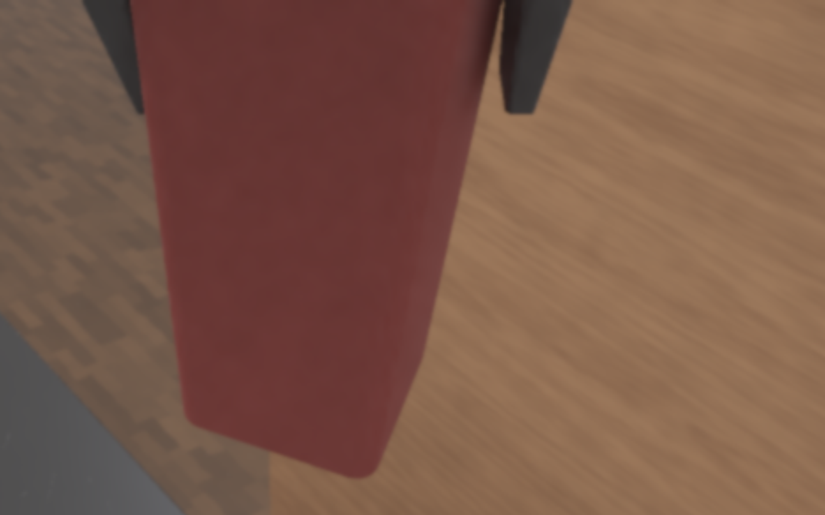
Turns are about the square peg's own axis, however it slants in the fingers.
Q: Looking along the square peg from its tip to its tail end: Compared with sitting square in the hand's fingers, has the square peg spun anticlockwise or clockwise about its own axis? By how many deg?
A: 17.6 deg anticlockwise
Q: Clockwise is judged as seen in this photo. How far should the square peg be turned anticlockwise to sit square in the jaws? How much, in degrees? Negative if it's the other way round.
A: 17.6
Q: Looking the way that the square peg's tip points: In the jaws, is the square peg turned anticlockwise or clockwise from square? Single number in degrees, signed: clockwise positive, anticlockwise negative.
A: 17.6
